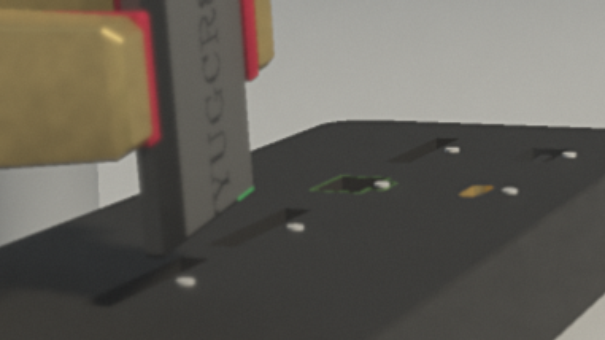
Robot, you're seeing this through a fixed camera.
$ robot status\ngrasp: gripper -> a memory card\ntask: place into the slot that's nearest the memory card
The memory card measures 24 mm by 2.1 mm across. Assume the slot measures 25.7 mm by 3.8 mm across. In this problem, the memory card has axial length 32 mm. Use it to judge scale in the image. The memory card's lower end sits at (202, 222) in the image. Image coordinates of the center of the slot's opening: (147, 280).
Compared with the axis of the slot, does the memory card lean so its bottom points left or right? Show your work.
Bottom at (202, 222)
20 mm back along its center line: (186, 42)
If it were straight, that would be at (198, 38)
The difference has a component of 11.9 px left
At about 9.4 px/mm, that's 11.9 / 9.4 = 1.3 mm
Its top leans asin(1.3 / 20) = 4° that way, so its bottom points right
Answer: right

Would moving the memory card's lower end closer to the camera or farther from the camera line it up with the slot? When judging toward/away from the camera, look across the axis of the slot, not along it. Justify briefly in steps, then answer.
Bottom at (202, 222), slot at (147, 280)
Gap along the axis ≈ 6.9 mm
Pushed straight in, it lands at (203, 284)
Its miss has a component of 5.6 px closer to the camera
Scale that way ≈ 1.97 px/mm
Offset = 5.6 / 1.97 = 2.8 mm
Answer: farther

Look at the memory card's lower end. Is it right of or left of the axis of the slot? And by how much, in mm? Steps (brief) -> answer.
Bottom at (202, 222), slot at (147, 280)
Gap along the axis ≈ 6.9 mm
Pushed straight in, it lands at (203, 284)
Its miss has a component of 55.9 px right
Scale that way ≈ 8.93 px/mm
Offset = 55.9 / 8.93 = 6.3 mm
Answer: 6.3 mm right

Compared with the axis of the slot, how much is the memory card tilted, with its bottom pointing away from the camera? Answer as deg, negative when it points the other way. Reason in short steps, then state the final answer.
Bottom at (202, 222)
20 mm back along its center line: (186, 42)
If it were straight, that would be at (198, 38)
The difference has a component of 2.1 px closer to the camera
At about 0.92 px/mm, that's 2.1 / 0.92 = 2.3 mm
Its top leans asin(2.3 / 20) = 7° that way, so its bottom points farther from the camera
Answer: 7
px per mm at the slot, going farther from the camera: 1.9
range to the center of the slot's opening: 21.2 cm
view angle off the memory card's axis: 72 degrees
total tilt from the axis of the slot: 8 degrees
